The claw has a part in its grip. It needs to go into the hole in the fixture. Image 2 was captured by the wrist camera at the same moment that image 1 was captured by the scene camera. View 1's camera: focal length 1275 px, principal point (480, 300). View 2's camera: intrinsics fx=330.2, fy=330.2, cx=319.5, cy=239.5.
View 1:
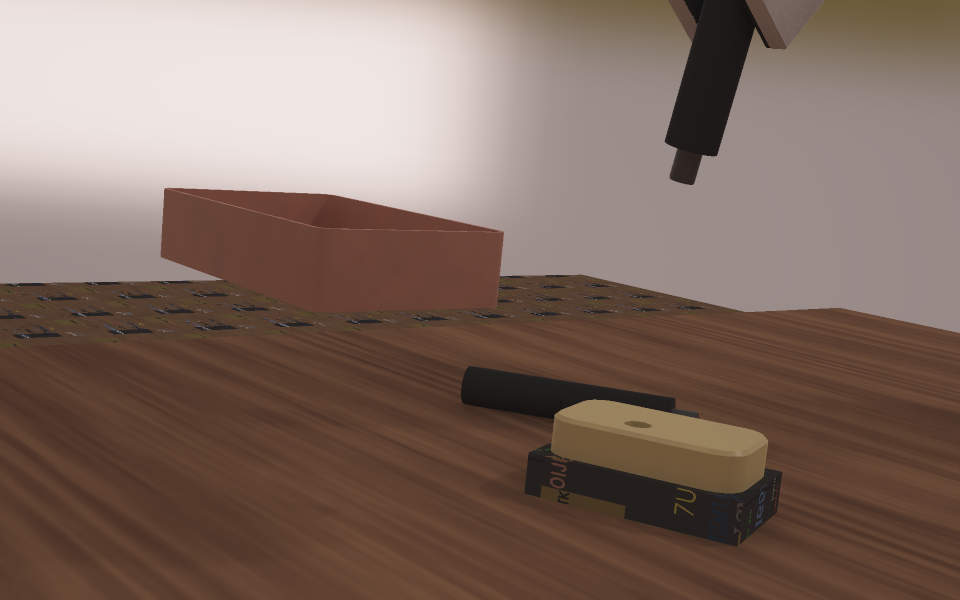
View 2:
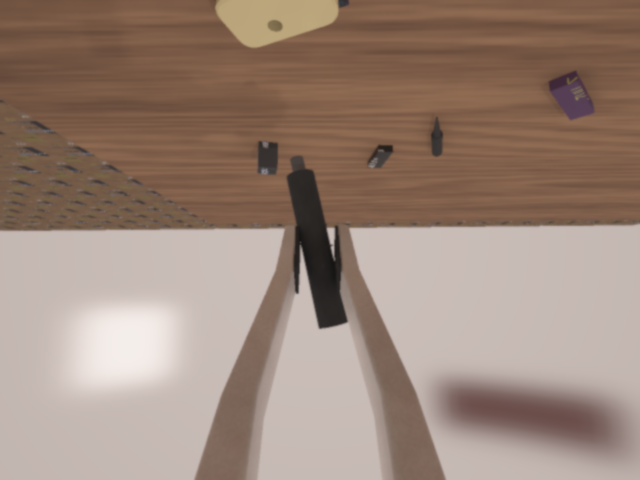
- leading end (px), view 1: (681, 181)
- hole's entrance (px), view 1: (637, 424)
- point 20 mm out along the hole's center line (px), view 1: (646, 348)
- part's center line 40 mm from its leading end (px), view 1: (728, 16)
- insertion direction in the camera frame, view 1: [-0.09, 0.98, 0.15]
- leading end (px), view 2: (296, 158)
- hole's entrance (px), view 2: (275, 26)
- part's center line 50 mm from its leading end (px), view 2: (319, 263)
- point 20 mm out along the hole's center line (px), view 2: (274, 64)
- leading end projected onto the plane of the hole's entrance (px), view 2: (296, 35)
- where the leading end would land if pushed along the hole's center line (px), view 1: (651, 435)

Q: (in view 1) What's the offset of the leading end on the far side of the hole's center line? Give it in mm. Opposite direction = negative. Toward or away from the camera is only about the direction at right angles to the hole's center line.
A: -10.7

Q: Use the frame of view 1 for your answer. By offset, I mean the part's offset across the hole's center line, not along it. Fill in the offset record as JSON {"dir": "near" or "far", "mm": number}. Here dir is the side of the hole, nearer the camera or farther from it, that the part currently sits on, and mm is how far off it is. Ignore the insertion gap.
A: {"dir": "near", "mm": 10.7}

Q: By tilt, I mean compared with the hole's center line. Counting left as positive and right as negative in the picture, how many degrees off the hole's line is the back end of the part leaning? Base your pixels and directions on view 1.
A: -9°

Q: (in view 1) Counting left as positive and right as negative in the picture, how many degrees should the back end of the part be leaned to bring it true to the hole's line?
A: 9°

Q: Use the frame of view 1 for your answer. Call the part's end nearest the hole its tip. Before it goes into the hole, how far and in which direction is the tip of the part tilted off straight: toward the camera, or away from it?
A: 8° away from the camera
